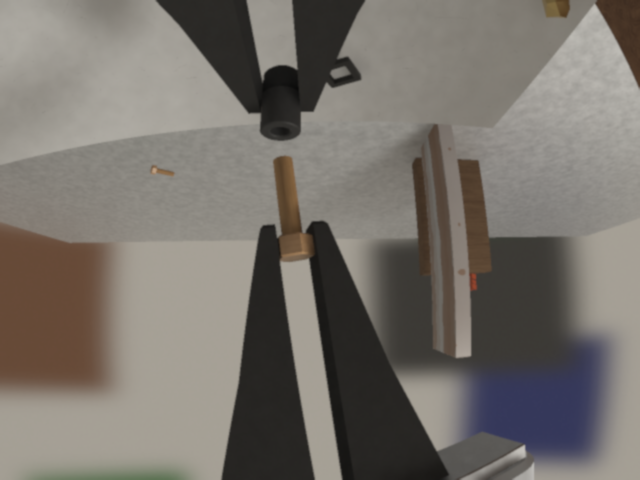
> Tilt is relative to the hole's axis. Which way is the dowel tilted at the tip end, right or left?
Left

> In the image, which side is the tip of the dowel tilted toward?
Left

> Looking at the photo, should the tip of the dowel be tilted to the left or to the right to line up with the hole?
To the right.

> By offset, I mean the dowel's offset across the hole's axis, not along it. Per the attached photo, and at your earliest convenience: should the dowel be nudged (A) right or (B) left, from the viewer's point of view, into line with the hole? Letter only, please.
B

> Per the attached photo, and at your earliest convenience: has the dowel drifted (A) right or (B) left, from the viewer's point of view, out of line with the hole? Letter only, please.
A

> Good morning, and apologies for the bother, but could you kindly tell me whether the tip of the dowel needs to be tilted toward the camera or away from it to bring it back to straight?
Toward

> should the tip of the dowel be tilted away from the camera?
no
